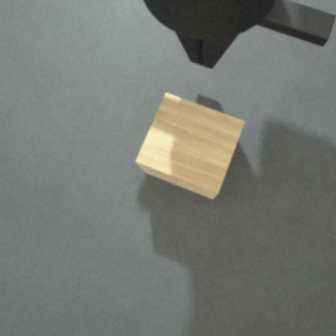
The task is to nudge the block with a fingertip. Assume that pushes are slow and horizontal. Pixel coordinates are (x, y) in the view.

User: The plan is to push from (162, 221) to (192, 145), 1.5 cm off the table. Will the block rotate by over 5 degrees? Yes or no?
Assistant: No
